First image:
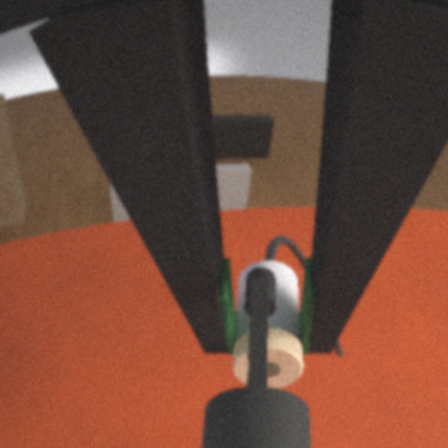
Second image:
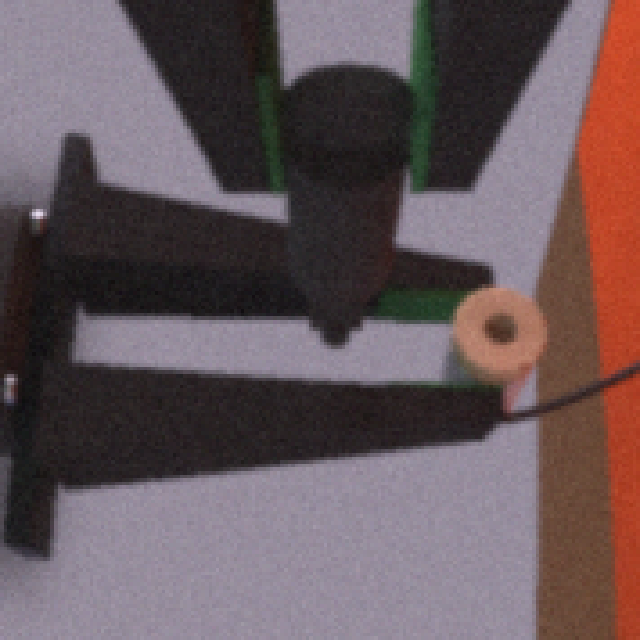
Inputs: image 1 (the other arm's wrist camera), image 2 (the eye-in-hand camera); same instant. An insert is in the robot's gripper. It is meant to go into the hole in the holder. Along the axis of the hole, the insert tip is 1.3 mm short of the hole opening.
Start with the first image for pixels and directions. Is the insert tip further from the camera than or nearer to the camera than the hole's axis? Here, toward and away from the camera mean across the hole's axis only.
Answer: nearer

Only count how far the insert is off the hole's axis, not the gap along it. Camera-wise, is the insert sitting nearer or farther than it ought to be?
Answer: nearer
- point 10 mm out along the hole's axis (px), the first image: [267, 403]
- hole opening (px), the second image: [501, 328]
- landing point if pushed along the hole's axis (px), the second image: [335, 337]
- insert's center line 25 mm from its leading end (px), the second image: [339, 274]
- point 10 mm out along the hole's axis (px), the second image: [509, 306]
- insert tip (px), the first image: [260, 277]

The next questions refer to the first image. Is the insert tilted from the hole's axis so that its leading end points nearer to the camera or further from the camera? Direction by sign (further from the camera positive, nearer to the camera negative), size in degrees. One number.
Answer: -2

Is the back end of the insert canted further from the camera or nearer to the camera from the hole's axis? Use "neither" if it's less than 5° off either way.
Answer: neither

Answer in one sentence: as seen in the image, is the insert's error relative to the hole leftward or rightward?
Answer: Its error is leftward.

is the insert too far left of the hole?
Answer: yes
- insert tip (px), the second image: [335, 334]
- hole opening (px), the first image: [267, 369]
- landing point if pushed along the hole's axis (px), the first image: [261, 273]
